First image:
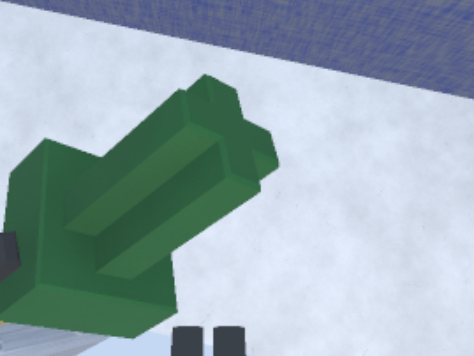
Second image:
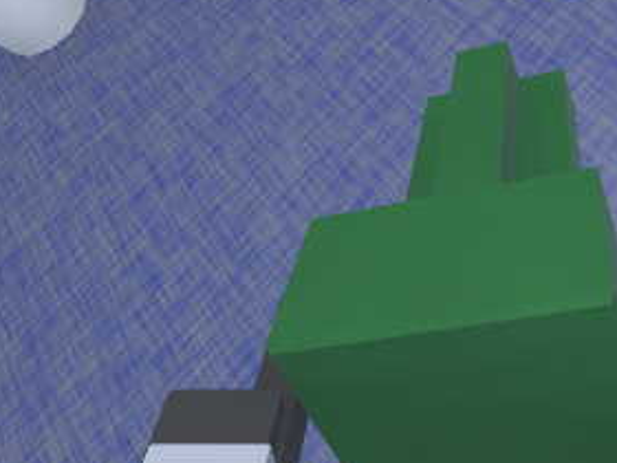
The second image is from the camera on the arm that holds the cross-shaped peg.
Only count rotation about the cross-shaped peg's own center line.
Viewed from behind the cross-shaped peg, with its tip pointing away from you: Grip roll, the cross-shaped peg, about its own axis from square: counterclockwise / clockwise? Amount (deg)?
16° counterclockwise
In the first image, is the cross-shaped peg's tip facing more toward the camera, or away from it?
toward
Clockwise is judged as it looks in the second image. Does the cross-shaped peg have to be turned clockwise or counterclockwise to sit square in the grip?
clockwise
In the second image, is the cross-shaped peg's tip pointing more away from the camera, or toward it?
away
